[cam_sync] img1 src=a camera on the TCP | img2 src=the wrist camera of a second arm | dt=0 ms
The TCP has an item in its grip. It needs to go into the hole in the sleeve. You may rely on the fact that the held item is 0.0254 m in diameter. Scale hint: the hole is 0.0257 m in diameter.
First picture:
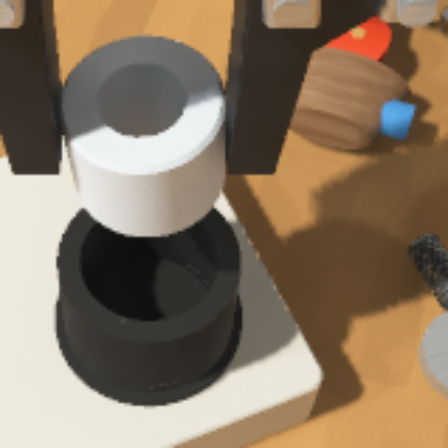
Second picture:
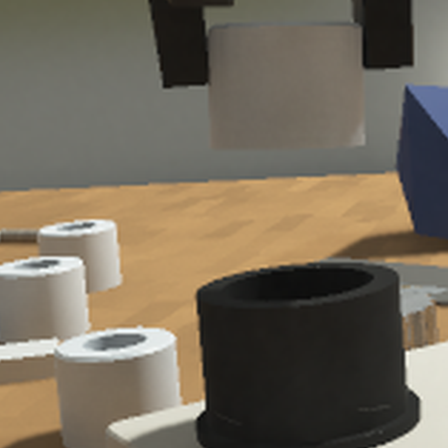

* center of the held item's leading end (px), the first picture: [149, 170]
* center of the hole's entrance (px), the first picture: [149, 259]
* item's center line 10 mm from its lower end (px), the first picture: [145, 136]
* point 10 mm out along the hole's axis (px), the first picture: [149, 230]
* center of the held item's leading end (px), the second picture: [287, 146]
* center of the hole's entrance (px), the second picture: [297, 283]
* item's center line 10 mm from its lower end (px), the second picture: [286, 85]
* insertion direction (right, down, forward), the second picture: [0.08, 0.99, 0.10]
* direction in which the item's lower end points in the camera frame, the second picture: [0.02, 1.00, 0.02]
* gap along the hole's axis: 24 mm
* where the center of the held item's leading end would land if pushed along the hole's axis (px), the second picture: [299, 287]
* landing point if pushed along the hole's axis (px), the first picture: [149, 244]
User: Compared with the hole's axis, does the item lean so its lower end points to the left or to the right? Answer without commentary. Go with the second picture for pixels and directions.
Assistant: left
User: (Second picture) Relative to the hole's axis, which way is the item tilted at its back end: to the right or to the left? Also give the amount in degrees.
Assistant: 4 degrees right
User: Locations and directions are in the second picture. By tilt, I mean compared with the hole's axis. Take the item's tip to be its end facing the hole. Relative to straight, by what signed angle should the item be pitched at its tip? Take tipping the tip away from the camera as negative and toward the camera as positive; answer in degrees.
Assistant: -4°
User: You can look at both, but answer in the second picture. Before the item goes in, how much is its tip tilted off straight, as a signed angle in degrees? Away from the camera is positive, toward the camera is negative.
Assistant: -4°
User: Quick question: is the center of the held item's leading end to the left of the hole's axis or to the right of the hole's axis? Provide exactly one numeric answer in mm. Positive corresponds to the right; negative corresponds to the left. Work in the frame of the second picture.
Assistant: 0
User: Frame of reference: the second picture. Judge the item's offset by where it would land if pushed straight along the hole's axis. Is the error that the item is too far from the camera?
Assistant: No
